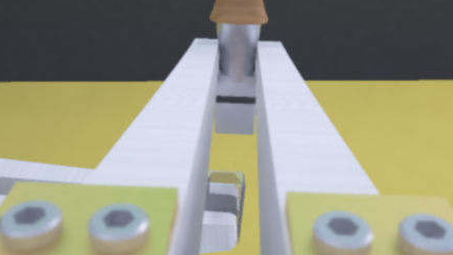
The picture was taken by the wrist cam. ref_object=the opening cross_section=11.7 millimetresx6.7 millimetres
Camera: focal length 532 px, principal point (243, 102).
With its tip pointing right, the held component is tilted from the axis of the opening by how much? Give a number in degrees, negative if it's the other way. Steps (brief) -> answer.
Tip at (234, 129)
30 mm back along its center line: (238, 28)
If it were straight, that would be at (245, 29)
The difference has a component of 6.5 px left
At about 3.74 px/mm, that's 6.5 / 3.74 = 1.7 mm
Its tail end leans asin(1.7 / 30) = 3° that way, so its tip points right
Answer: 3
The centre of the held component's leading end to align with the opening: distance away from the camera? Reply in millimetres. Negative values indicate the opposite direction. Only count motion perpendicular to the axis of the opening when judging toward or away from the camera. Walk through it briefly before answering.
Tip at (234, 129), opening at (223, 177)
Gap along the axis ≈ 25.6 mm
Pushed straight in, it lands at (227, 203)
Its miss has a component of 25.0 px closer to the camera
Scale that way ≈ 1.72 px/mm
Offset = 25.0 / 1.72 = 14.5 mm
Answer: 14.5
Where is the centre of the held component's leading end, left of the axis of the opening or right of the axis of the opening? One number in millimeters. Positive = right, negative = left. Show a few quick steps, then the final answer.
Tip at (234, 129), opening at (223, 177)
Gap along the axis ≈ 25.6 mm
Pushed straight in, it lands at (227, 203)
Its miss has a component of 6.0 px right
Scale that way ≈ 3.11 px/mm
Offset = 6.0 / 3.11 = 1.9 mm
Answer: 1.9
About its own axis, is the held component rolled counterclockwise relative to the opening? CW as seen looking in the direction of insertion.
No
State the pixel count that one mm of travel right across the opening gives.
3.0
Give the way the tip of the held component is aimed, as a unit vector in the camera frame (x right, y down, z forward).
[-0.04, 0.91, 0.40]
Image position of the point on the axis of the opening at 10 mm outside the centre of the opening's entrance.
(226, 151)
